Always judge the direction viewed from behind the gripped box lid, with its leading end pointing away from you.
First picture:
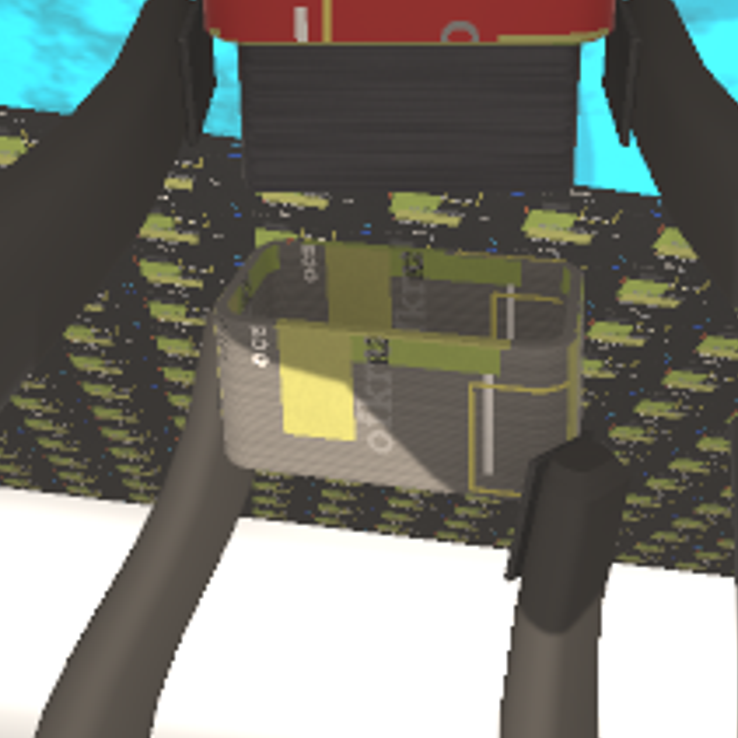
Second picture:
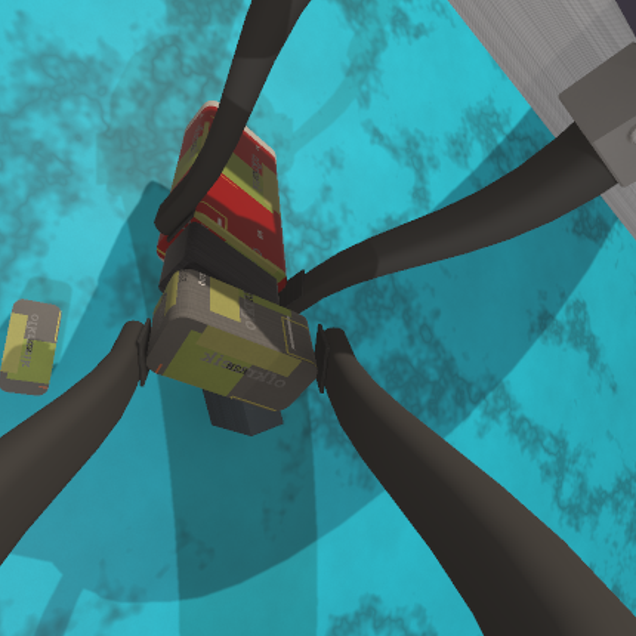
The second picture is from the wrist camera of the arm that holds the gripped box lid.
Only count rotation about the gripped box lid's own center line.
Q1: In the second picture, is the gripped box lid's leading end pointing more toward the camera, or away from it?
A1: Away
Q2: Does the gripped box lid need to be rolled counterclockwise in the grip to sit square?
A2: Yes
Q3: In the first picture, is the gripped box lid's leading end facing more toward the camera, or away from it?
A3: Toward
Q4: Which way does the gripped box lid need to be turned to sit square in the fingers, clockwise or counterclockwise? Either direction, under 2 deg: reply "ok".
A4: Counterclockwise
